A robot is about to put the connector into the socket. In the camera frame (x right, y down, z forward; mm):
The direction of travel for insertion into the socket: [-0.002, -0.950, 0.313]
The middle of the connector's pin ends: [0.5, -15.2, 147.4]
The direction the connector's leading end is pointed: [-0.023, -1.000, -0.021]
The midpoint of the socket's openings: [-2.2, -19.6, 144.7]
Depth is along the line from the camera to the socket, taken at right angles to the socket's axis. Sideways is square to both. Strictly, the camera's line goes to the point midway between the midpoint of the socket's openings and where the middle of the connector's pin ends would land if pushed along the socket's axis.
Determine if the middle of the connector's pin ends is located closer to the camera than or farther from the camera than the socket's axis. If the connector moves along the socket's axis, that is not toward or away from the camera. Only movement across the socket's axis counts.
Farther
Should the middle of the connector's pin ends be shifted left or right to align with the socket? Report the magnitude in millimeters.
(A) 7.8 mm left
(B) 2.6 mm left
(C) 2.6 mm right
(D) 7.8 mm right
B
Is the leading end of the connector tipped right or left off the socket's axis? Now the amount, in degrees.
1 degree left
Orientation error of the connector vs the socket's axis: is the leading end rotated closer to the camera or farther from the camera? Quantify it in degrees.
19 degrees closer
